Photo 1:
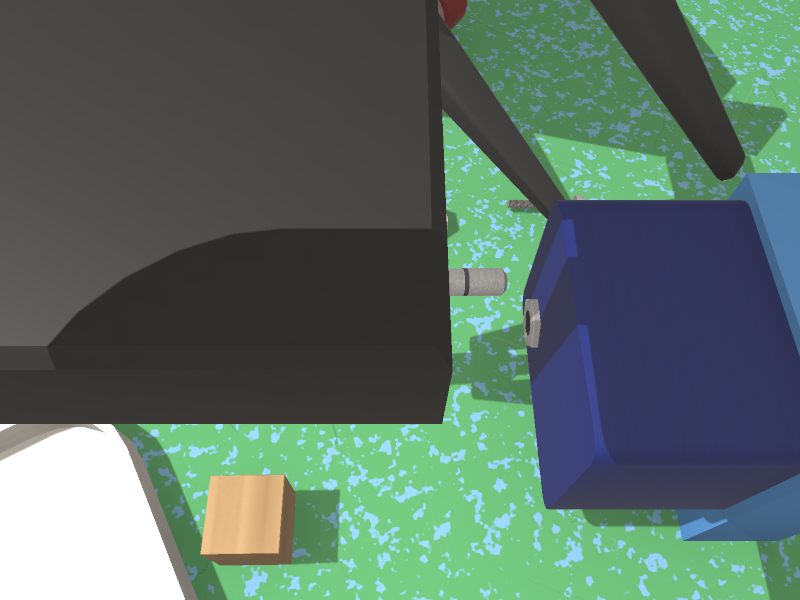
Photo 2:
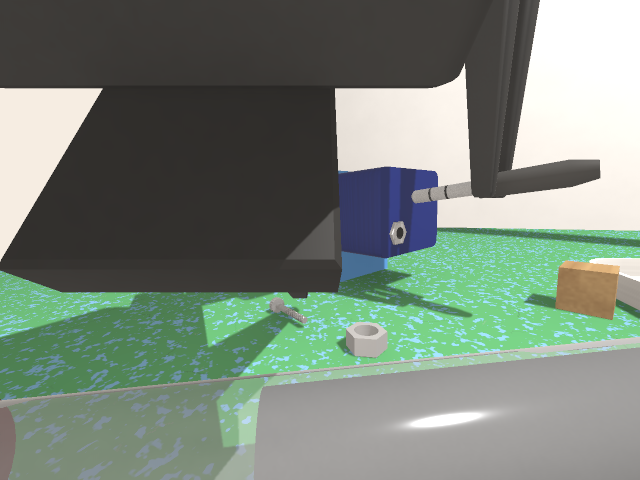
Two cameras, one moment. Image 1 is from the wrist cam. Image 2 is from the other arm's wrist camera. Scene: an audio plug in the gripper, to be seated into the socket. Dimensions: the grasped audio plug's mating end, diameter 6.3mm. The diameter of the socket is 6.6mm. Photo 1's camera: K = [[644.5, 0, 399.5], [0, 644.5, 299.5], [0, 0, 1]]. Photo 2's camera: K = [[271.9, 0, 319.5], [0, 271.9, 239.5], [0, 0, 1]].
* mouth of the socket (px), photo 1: [527, 322]
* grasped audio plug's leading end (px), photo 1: [504, 281]
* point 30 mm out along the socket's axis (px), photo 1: [410, 322]
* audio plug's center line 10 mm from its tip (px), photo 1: [462, 282]
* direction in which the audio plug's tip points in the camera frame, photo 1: [0.99, -0.01, 0.12]
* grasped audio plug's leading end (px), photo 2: [413, 197]
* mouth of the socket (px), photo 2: [399, 233]
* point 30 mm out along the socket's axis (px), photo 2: [456, 237]
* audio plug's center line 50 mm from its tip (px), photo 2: [538, 178]
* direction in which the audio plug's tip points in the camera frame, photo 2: [-0.69, 0.03, 0.72]
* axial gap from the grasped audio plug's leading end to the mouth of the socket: 8.5 mm
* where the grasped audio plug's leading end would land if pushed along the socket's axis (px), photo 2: [399, 197]
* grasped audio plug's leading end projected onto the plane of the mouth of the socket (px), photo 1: [541, 281]

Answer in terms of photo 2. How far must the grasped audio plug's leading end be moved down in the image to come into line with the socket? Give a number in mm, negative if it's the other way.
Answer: 18.9

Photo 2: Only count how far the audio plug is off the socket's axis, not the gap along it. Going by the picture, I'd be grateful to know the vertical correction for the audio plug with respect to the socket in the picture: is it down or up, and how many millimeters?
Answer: Down, 18.9 mm

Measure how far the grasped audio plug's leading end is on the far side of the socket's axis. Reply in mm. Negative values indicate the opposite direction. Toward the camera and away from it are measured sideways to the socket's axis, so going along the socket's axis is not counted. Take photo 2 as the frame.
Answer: -2.0

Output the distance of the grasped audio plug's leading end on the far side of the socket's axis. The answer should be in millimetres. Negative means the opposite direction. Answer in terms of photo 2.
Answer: -2.0

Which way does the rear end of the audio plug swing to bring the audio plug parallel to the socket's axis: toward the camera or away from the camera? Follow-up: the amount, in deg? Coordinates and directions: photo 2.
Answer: toward, 4 degrees

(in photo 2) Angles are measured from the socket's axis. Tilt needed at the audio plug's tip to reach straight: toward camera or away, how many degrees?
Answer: Away, 4°

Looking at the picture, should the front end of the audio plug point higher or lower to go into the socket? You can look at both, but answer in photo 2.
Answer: higher
